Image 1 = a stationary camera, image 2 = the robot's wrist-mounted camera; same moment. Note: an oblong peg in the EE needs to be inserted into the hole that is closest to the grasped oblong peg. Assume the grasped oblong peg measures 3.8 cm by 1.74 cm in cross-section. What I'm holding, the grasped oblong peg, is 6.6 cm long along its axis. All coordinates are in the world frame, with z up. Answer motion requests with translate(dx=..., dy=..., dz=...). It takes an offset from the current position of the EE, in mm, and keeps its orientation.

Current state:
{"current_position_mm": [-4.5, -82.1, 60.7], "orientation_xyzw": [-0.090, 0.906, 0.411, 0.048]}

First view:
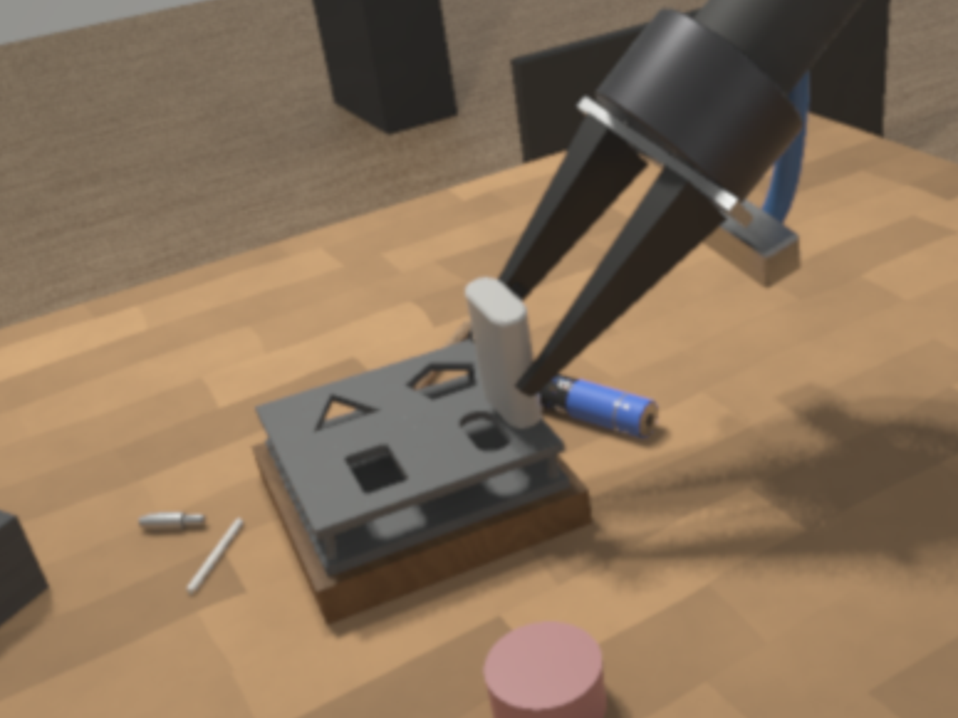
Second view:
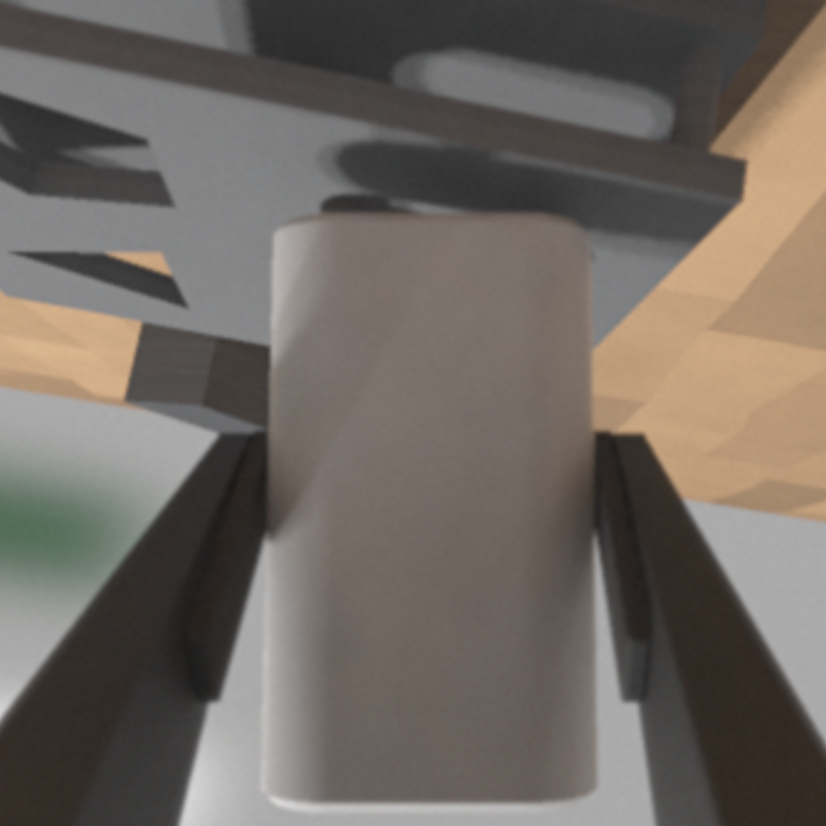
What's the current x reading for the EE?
-4.5 mm

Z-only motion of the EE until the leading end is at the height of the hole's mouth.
translate(dx=0.0, dy=0.0, dz=-6.3)

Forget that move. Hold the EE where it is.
translate(dx=0.0, dy=0.0, dz=0.0)
